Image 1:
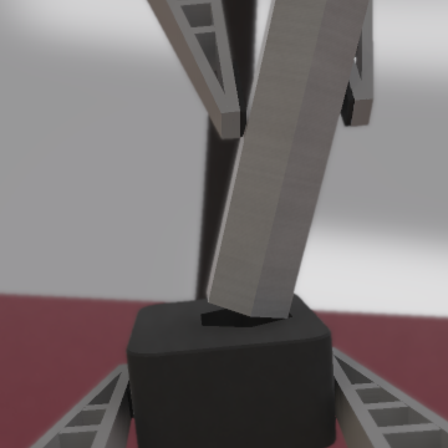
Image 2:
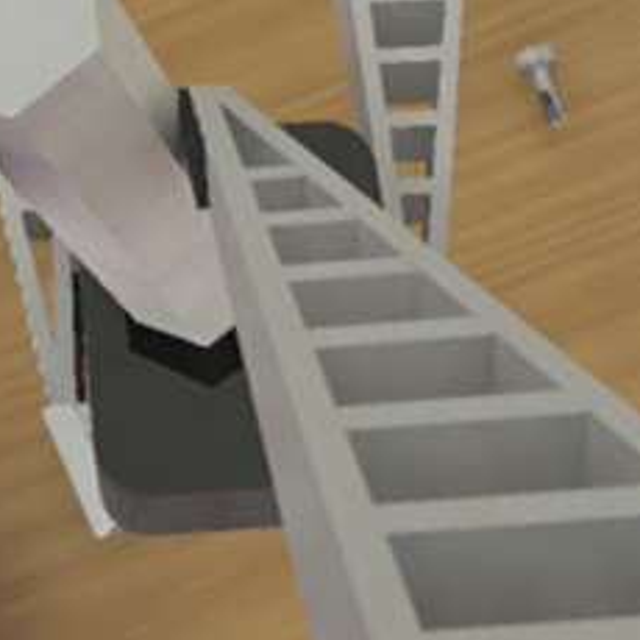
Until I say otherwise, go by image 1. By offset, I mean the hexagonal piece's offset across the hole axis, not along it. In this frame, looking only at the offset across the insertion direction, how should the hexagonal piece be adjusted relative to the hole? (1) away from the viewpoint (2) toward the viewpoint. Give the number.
1

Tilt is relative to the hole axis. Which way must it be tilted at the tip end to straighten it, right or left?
right
